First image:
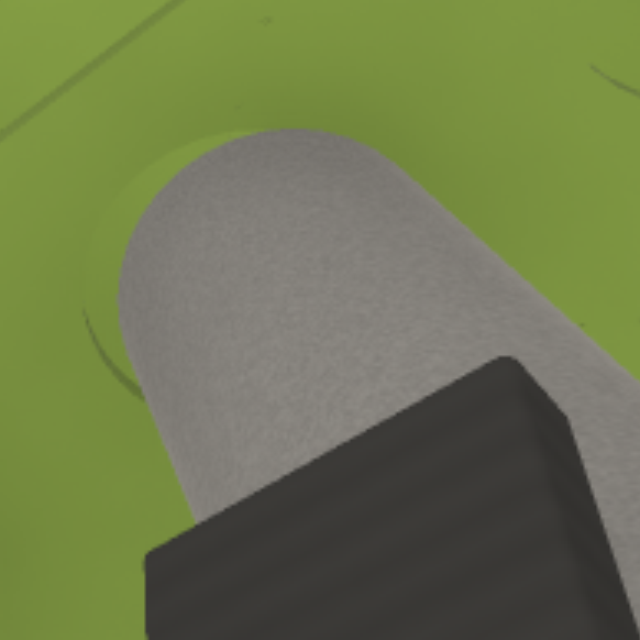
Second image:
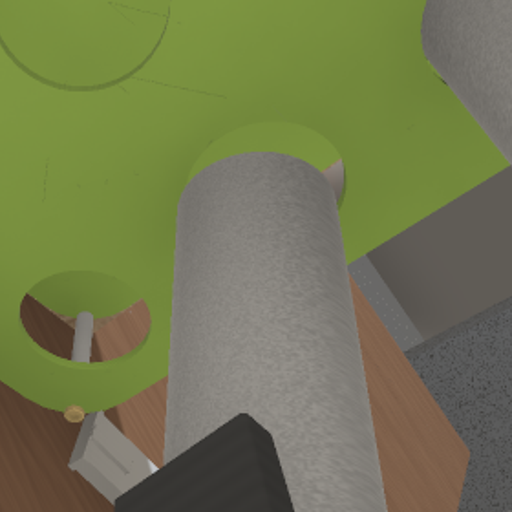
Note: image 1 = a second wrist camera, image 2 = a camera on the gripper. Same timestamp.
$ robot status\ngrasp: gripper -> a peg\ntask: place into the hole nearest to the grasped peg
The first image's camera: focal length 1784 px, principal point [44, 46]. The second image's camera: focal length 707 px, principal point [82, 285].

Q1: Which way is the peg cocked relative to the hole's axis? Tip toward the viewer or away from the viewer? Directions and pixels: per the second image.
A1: Toward
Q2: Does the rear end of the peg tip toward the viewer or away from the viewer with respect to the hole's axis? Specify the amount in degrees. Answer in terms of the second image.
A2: 8° away
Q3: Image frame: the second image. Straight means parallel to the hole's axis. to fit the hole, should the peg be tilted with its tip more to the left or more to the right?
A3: left
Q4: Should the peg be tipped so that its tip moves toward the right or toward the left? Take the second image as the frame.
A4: Its tip should move toward the left.
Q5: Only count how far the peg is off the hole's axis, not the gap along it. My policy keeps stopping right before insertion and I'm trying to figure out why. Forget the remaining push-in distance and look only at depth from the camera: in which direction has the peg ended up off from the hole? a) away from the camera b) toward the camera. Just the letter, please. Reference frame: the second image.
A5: a
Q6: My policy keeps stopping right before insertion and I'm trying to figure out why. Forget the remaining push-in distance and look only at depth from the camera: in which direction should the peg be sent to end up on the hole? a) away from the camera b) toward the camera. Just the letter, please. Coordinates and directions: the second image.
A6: b
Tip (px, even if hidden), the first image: [279, 285]
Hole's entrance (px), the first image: [252, 285]
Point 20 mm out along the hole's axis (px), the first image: [289, 407]
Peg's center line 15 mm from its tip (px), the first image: [323, 347]
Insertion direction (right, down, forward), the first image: [-0.04, -0.36, 0.93]
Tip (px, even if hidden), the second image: [254, 206]
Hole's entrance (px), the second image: [264, 193]
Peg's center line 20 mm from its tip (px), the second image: [258, 284]
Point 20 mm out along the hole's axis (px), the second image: [278, 255]
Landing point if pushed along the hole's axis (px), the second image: [253, 200]
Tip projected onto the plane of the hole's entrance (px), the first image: [275, 272]
